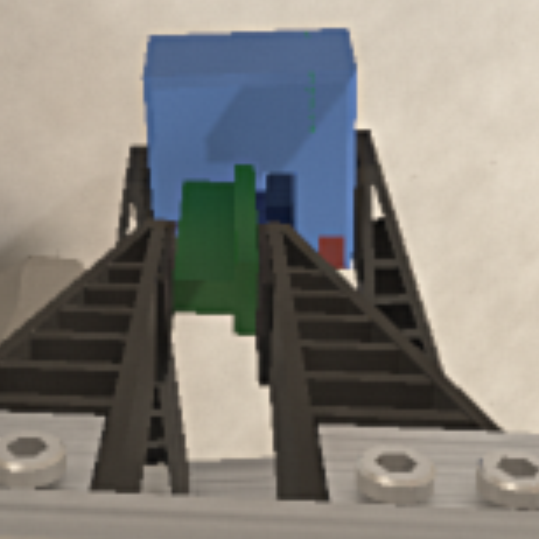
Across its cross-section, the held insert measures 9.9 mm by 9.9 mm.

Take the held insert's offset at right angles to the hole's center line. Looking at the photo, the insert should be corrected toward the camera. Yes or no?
No
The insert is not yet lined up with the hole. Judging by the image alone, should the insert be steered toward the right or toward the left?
Toward the right
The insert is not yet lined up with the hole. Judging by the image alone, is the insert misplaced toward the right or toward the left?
Toward the left
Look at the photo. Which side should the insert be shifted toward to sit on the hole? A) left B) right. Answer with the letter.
B
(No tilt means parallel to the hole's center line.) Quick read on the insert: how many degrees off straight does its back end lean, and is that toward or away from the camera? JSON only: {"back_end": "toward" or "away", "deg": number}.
{"back_end": "toward", "deg": 7}
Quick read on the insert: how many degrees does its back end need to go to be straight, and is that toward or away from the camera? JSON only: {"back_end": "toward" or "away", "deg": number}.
{"back_end": "away", "deg": 7}
